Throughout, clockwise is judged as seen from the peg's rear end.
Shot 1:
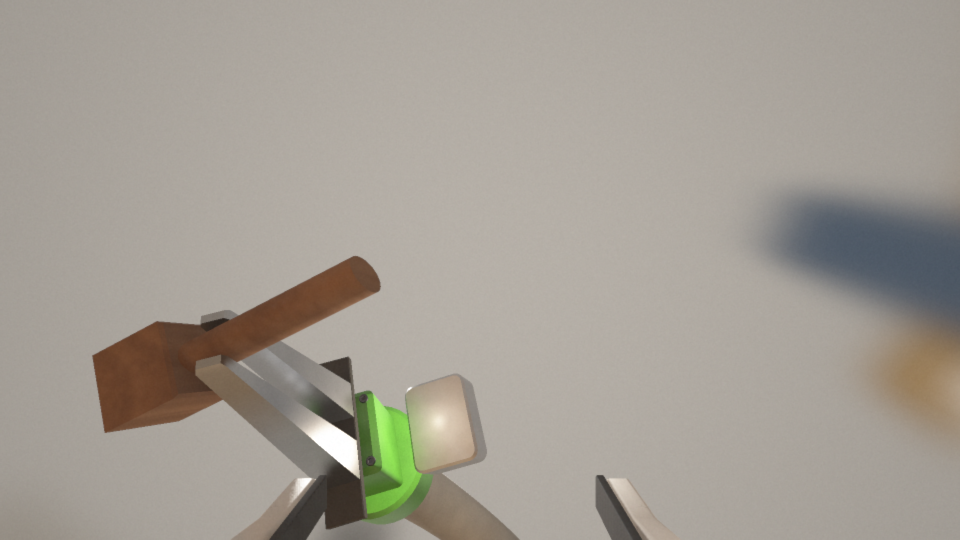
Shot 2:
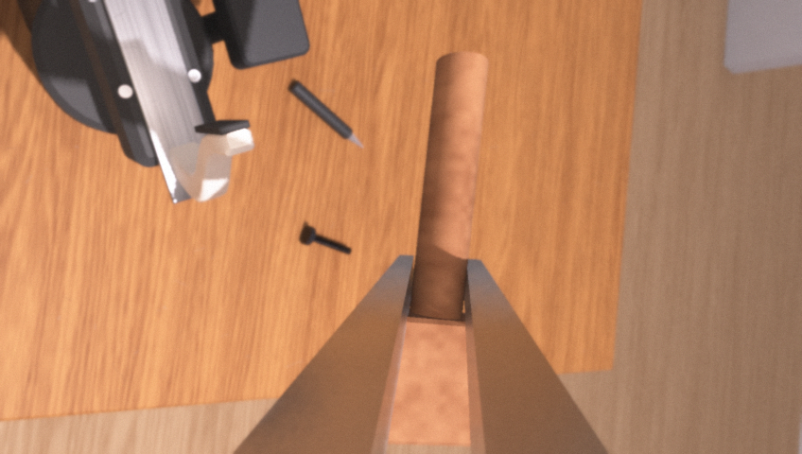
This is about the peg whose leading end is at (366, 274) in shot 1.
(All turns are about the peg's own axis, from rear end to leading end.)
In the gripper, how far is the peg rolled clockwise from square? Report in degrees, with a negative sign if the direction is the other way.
18
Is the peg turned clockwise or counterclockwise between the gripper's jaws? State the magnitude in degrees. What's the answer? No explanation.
clockwise, 18°
